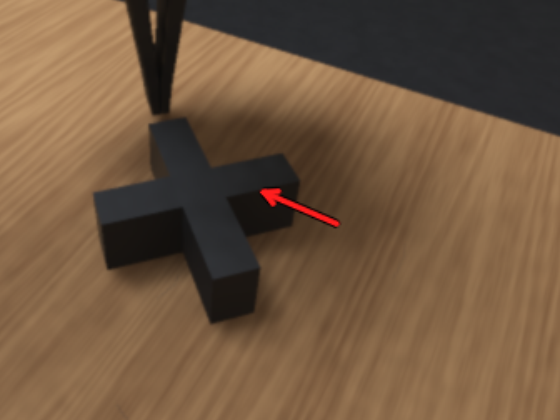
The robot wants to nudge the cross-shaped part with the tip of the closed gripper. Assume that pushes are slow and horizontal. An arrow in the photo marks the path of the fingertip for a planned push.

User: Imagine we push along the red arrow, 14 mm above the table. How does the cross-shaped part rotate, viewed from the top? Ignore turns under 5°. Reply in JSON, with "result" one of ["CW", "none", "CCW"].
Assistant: {"result": "CCW"}
